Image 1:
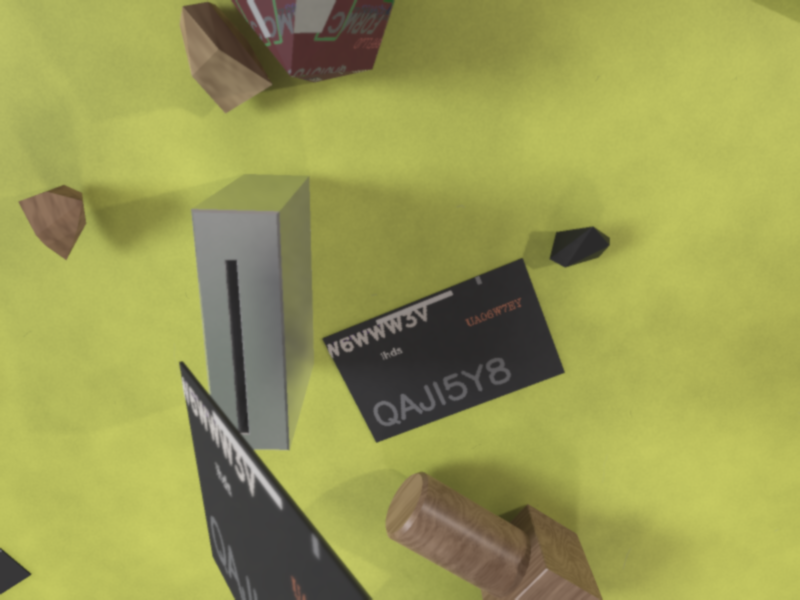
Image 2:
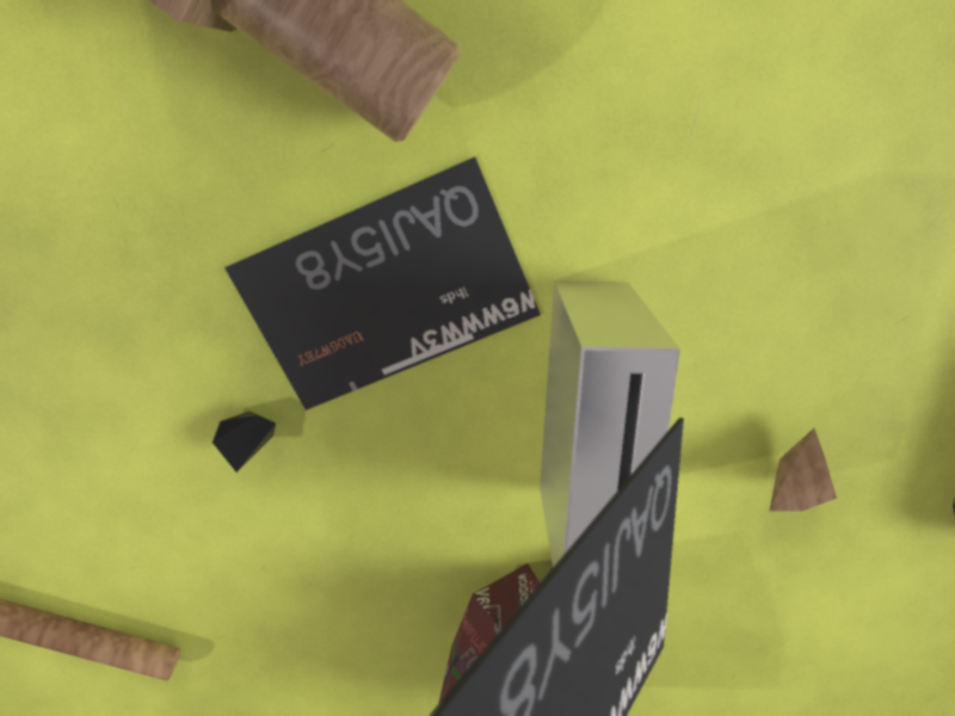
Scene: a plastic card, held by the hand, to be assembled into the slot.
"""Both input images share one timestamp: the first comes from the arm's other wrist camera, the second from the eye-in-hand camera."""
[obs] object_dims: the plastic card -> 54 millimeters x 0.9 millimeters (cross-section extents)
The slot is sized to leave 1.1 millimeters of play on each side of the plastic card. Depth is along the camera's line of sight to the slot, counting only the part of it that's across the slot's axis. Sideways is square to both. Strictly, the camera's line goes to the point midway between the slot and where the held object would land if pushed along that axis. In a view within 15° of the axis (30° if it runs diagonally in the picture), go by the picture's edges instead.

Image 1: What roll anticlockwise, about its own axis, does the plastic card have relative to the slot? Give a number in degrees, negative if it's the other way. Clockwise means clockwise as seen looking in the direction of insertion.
+3

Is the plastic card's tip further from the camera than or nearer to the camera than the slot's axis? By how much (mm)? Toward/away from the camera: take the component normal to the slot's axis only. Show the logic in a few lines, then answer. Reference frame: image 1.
Image 1: tip at [198, 464], slot at [237, 351]
Image 2: tip at [671, 539], slot at [625, 475]
Let g be the gap along the axis, d the offset away from image 1's camera, and s the offset to the right in image 1
s ≈ 4.7 mm
In image 1 it looks 27.4 mm out along the axis: 0.49 g + 0.87 d - 0.02 s = 27.4
In image 2 it looks 14.7 mm out along the axis: 0.54 g - 0.51 d - 0.67 s = 14.7
Solving: g = 41.1 mm, d = 8.5 mm
=> 8.5 mm further

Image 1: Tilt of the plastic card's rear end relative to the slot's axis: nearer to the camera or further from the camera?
Nearer

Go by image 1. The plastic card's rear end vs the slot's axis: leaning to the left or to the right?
Right
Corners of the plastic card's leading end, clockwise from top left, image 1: [179, 367], [183, 366], [214, 550], [211, 551]
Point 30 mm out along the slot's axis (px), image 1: [208, 404]
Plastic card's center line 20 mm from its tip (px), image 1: [226, 510]
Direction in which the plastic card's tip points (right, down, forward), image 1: [-0.56, -0.27, 0.78]
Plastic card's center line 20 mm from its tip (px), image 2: [633, 599]
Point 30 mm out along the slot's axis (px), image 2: [652, 545]
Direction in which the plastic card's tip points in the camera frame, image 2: [0.54, -0.33, 0.77]
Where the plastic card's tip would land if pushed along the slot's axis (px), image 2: [628, 441]
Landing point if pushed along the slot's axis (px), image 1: [240, 380]

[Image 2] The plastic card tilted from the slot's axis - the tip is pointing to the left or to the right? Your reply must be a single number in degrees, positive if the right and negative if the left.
+31
